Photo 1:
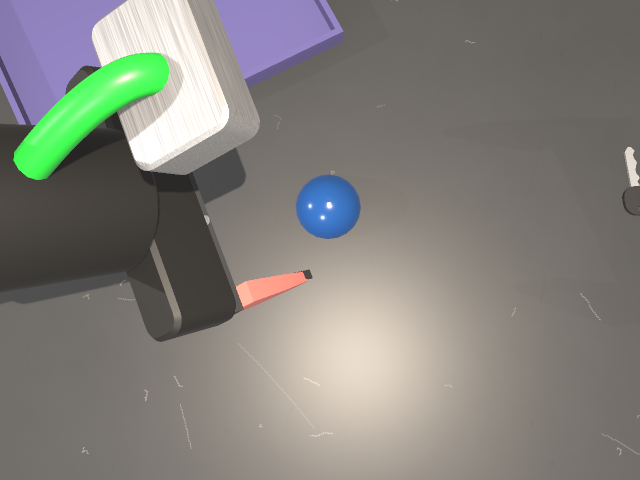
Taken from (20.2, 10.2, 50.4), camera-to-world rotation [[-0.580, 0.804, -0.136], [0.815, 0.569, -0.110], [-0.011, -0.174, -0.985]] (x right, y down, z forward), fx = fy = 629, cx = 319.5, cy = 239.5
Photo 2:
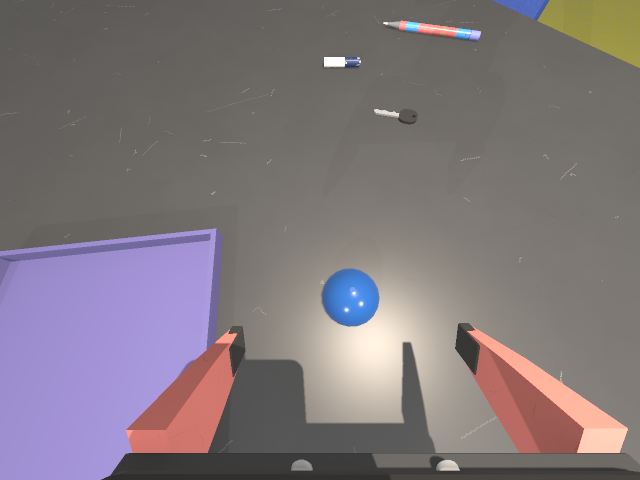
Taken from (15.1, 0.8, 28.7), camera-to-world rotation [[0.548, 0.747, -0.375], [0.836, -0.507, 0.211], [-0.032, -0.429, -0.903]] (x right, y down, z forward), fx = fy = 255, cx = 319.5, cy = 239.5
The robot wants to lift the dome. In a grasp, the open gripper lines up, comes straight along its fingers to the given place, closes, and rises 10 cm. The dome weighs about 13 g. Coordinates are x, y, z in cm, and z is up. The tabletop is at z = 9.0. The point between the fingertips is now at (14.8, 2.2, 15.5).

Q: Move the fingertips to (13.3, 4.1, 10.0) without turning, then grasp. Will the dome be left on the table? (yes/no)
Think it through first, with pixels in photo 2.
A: Open fingertips: (281, 310) and (424, 308)
Their height above the table: 1.0 cm
Way in: clear.
The fingers overlap it by 0.7 cm from their tips.
They meet a corner or a slope.
That's too steep for friction to hold.
Answer: yes

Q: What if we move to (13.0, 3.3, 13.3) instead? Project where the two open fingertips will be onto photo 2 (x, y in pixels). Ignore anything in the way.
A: (258, 302) and (429, 300)

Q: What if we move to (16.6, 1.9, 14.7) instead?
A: (258, 377) and (472, 375)
